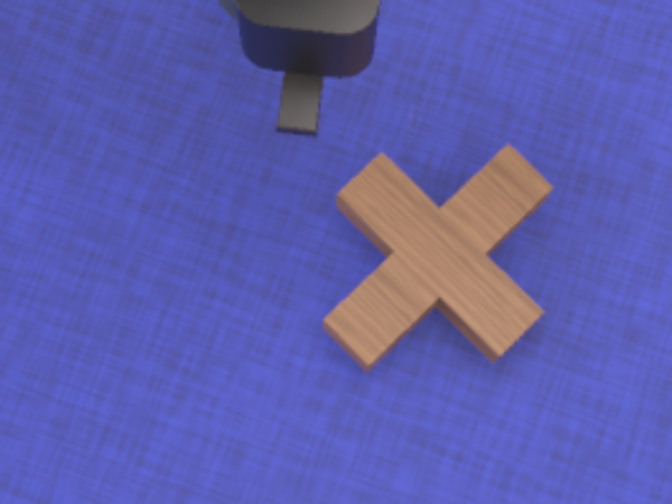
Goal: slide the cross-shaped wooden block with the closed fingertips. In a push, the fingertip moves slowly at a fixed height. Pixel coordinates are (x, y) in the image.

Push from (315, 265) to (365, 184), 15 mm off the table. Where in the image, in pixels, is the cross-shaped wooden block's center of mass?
(437, 258)

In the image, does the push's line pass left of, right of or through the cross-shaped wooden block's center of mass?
Left of it

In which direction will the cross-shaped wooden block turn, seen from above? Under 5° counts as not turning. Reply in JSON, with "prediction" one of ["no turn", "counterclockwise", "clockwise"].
{"prediction": "clockwise"}
